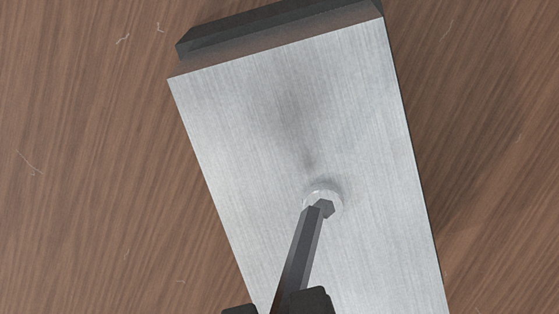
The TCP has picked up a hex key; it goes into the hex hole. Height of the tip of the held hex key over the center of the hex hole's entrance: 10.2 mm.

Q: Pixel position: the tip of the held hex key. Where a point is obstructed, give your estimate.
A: [312, 214]

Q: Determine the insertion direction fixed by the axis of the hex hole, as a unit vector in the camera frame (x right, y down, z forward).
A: [0.03, -0.40, 0.92]

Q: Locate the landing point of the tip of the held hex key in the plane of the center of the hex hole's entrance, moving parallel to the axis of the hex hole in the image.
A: [311, 195]

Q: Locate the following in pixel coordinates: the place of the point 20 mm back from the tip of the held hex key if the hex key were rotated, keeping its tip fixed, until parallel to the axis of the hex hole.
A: [314, 261]

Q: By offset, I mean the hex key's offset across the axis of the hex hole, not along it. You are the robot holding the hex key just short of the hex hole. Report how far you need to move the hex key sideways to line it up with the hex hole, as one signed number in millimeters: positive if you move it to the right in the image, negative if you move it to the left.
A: +2.9 mm

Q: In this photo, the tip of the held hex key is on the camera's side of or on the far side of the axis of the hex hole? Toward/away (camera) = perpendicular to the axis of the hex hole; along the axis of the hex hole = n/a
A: Camera's side

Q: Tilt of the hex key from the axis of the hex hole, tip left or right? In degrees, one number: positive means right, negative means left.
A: 9

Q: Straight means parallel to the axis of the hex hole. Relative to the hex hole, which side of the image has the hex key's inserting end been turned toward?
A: Right
